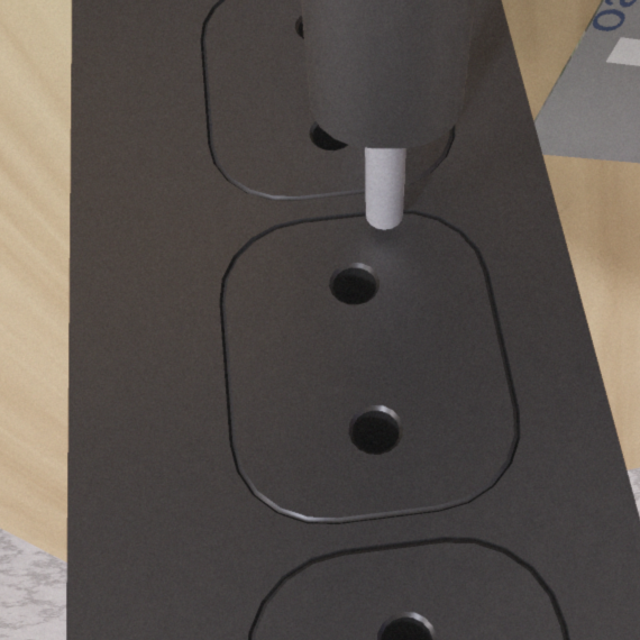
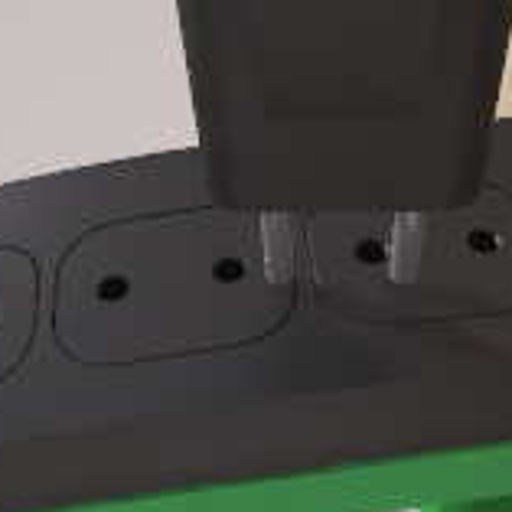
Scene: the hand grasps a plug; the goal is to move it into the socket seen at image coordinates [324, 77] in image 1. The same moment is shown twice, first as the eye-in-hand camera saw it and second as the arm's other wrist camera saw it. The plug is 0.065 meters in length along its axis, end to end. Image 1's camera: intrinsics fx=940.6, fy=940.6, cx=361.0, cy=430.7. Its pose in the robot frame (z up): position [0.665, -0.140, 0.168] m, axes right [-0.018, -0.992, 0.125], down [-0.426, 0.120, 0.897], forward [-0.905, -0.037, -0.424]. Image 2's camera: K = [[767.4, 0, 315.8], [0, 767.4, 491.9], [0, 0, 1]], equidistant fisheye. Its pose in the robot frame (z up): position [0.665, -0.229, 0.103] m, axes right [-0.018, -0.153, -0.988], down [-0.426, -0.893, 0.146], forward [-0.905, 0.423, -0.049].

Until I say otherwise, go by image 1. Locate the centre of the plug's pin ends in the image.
[385, 154]

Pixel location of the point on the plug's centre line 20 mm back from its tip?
[387, 21]

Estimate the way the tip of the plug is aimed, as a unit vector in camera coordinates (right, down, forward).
[0.01, 0.43, 0.90]

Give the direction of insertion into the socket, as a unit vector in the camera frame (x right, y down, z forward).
[0.02, 0.43, 0.90]

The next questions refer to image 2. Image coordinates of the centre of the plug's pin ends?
[342, 275]

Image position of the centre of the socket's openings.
[428, 245]

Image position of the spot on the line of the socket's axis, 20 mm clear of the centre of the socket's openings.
[441, 152]

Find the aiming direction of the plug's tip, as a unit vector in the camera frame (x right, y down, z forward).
[0.02, 0.42, 0.91]

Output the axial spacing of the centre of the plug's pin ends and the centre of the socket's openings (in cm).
0.16 cm

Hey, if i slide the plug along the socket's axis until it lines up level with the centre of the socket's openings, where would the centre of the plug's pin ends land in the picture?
[342, 282]

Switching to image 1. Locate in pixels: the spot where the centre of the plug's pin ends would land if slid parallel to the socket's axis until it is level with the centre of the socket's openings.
[385, 163]

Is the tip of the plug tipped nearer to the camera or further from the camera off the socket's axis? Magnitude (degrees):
0 degrees

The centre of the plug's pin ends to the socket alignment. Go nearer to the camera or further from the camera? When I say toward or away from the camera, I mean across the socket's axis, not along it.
Further

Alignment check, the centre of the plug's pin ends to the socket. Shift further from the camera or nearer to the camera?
Further

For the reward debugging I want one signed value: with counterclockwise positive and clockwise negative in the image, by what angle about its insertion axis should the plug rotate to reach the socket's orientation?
8°
